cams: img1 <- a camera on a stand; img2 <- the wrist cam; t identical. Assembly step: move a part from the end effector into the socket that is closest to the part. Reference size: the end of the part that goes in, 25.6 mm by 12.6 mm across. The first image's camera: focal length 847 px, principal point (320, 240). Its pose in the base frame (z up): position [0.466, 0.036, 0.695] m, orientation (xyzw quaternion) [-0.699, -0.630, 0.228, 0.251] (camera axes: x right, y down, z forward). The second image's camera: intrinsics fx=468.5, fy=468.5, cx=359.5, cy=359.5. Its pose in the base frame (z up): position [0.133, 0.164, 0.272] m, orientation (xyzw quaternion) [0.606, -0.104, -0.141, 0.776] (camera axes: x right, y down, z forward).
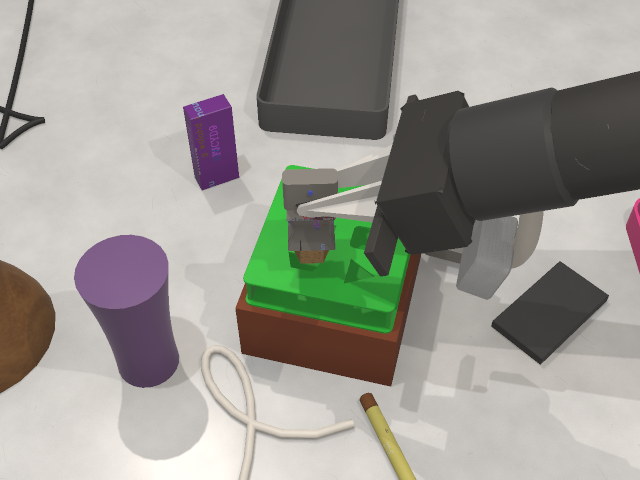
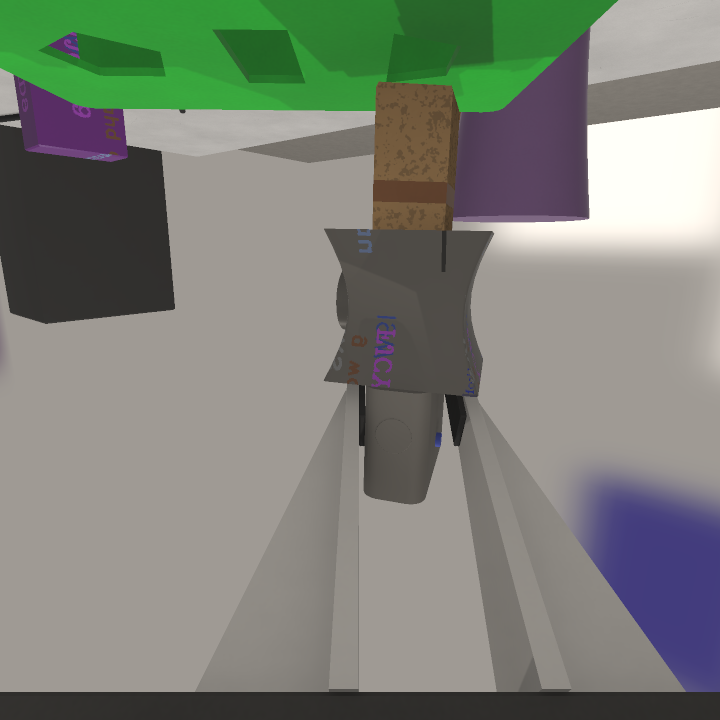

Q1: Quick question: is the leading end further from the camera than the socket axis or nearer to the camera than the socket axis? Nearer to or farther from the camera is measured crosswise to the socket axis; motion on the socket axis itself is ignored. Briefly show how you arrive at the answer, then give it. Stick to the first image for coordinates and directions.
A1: The first image: leading end at (311, 256), socket at (304, 262)
The second image: leading end at (423, 99), socket at (421, 61)
Let g be the gap along the axis, d the offset away from the first image's camera, and s the offset to the right in the first image
s ≈ 5.4 mm
In the first image it looks 3.8 mm out along the axis: 0.62 g + 0.79 d - 0.01 s = 3.8
In the second image it looks 6.1 mm out along the axis: 0.95 g + 0.05 d - 0.31 s = 6.1
Solving: g = 8.3 mm, d = -1.6 mm
Answer: Nearer
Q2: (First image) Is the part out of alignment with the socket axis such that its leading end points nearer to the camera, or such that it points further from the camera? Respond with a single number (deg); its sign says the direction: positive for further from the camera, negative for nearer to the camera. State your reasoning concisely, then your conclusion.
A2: If it were straight, the part would be seen about 38° from end-on
It's seen about 39° from end-on
Its tail end leans 39 - 38 = 1° further from the camera, so its leading end points nearer to the camera
Answer: -1
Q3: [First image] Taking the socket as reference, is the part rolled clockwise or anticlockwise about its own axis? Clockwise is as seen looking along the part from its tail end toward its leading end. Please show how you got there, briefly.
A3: Across its leading end, its midline runs from (294, 256) to (329, 256)
Matched to the socket, that would run from (295, 253) to (328, 259)
So it's rolled about 16° anticlockwise
Answer: Anticlockwise
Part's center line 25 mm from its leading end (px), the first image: (311, 232)
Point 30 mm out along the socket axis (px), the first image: (303, 234)
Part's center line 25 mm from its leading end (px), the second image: (417, 233)
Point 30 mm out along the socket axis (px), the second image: (415, 218)
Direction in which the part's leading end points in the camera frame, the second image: [0.02, -0.97, -0.25]
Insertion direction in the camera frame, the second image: [0.01, -0.97, -0.24]
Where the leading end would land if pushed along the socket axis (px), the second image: (425, 50)
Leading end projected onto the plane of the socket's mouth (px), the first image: (311, 264)
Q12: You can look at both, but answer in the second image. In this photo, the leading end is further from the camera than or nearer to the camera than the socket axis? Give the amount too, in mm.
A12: 5.6 mm nearer
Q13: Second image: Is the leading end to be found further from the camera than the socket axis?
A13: No
